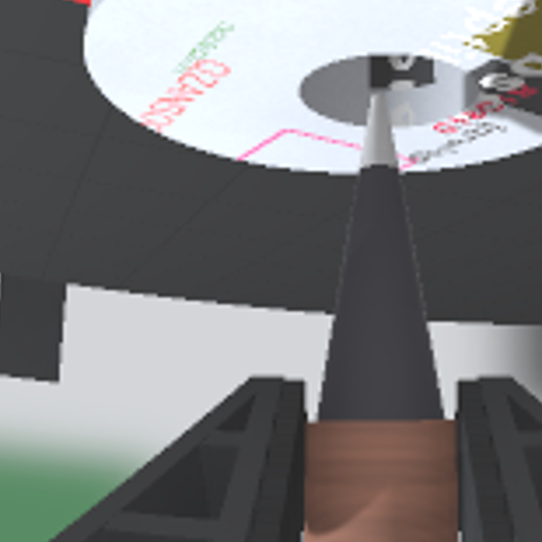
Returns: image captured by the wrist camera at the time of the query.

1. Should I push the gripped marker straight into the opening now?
Yes. It's lined up and straight, so guide it straight in.
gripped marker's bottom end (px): (378, 96)
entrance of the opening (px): (388, 94)
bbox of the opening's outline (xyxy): [299, 53, 478, 127]
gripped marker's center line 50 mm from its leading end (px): (381, 529)
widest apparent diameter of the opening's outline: 180 px
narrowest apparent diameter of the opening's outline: 74 px
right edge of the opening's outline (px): (478, 94)
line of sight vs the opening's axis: 66.0 deg
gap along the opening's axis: 0.2 mm
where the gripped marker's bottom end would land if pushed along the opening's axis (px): (378, 95)
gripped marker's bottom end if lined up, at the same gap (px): (388, 95)
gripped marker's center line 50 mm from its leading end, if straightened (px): (378, 529)
